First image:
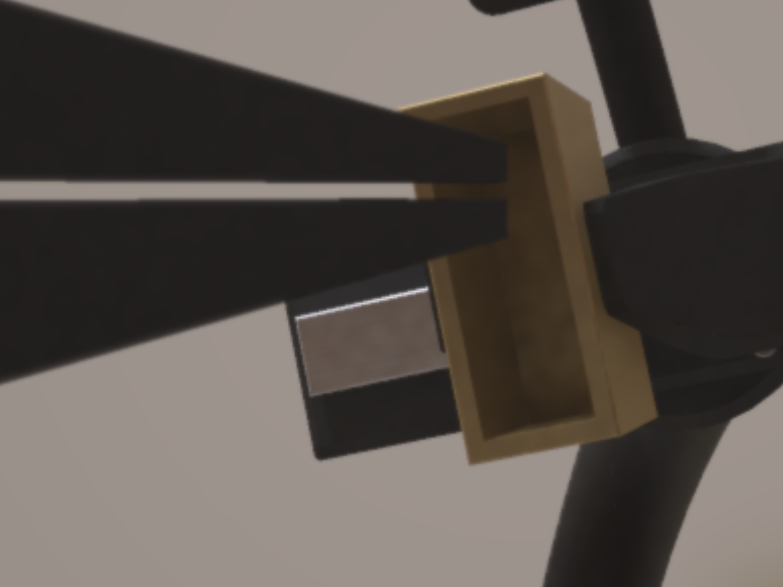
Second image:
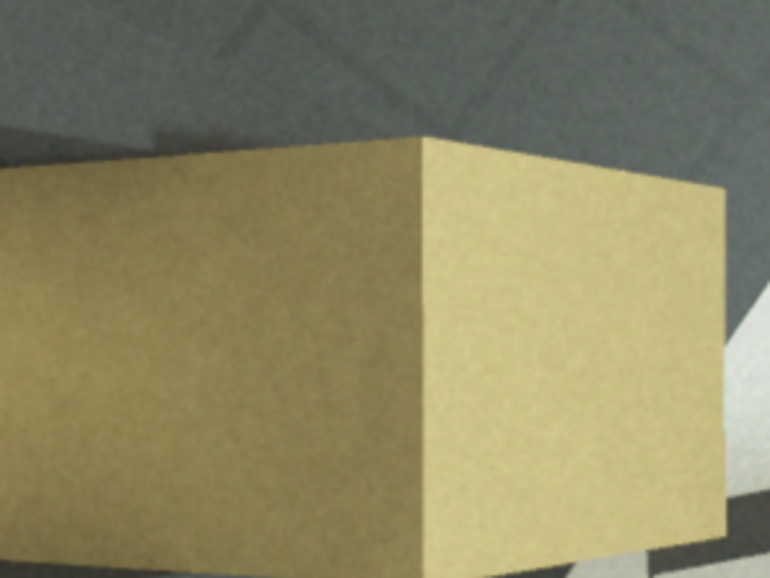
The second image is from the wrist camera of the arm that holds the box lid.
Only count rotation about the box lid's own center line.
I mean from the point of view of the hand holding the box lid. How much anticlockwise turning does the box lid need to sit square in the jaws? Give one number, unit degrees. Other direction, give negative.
0

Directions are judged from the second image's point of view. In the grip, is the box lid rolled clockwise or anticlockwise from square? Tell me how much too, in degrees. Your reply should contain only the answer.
0 degrees
